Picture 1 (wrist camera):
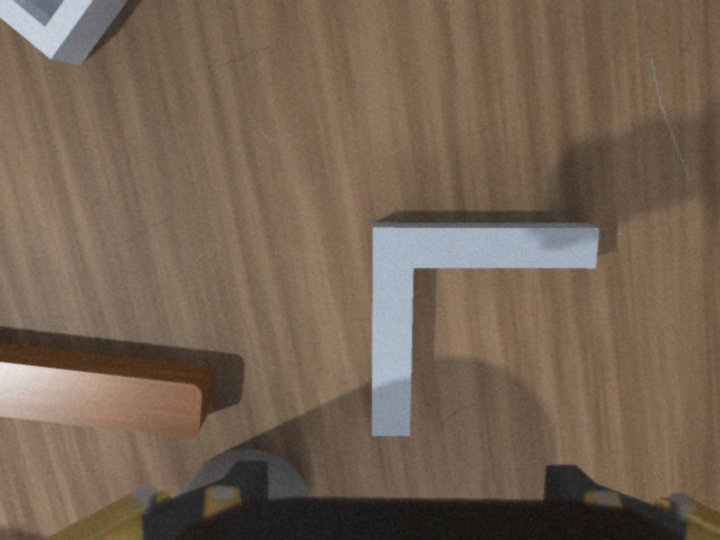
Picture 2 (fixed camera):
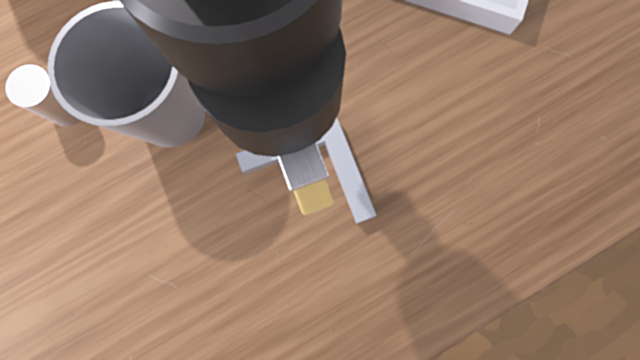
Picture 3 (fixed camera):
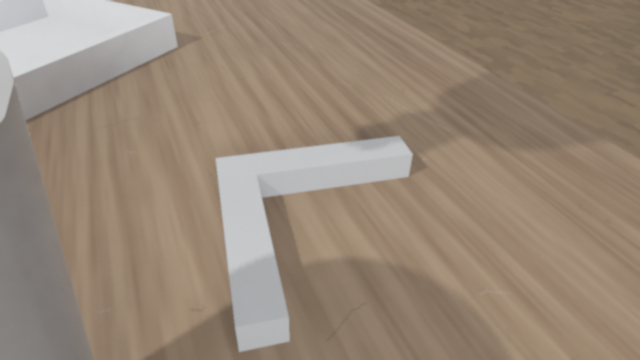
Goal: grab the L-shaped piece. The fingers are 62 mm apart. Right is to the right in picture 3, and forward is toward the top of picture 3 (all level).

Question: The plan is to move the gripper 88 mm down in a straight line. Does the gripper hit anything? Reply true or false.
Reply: false
